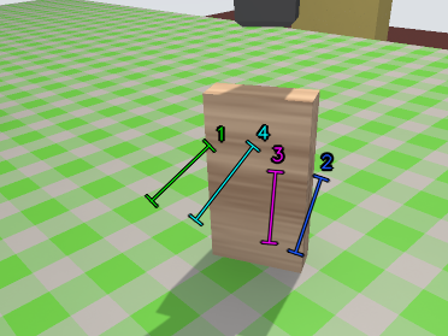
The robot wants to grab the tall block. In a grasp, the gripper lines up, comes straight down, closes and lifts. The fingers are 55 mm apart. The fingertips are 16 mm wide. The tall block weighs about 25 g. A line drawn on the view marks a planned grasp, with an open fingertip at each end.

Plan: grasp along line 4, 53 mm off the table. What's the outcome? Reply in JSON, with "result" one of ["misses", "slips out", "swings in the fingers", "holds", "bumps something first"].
{"result": "bumps something first"}
